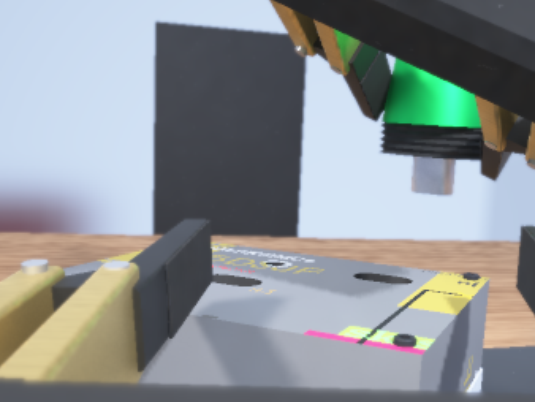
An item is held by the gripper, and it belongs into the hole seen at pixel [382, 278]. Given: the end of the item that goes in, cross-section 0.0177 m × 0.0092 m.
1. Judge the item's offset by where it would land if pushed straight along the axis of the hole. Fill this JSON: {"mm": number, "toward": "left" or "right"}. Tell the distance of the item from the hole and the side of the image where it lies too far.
{"mm": 15.4, "toward": "right"}

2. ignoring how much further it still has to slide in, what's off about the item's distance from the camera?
it's too far
